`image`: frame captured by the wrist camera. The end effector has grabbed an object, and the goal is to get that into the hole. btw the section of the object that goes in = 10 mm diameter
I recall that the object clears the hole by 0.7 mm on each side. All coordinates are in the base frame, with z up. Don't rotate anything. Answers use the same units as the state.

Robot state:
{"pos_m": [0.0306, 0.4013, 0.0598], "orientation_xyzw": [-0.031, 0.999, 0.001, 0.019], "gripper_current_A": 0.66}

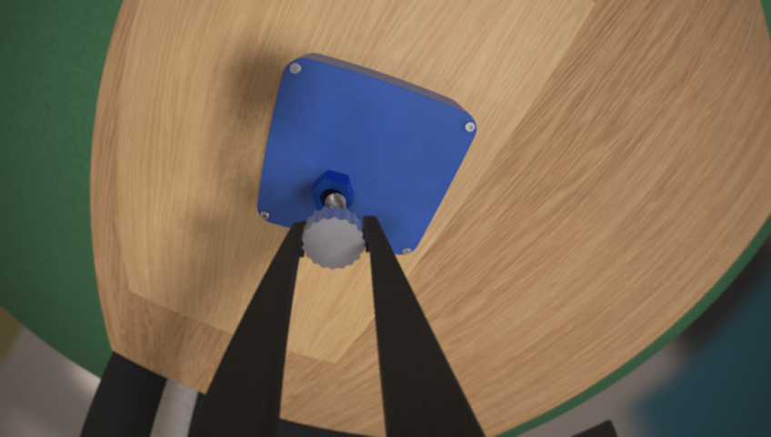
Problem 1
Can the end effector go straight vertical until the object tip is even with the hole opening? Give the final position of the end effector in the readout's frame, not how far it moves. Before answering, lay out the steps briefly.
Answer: Now at [0.0306, 0.4013, 0.0598]
Move by [0.0000, 0.0000, -0.0022]
x: 0.0306 + 0.0000 = 0.0306
y: 0.4013 + 0.0000 = 0.4013
z: 0.0598 - 0.0022 = 0.0576
Final answer: [0.0306, 0.4013, 0.0576]
